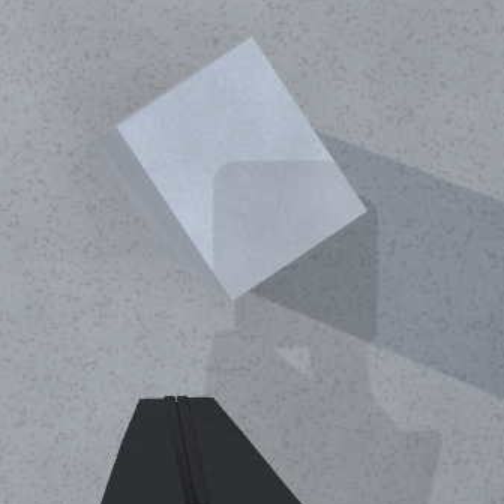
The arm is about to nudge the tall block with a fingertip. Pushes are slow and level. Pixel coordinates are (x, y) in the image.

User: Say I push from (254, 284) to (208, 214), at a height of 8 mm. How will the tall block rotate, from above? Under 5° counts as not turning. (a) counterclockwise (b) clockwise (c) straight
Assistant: c
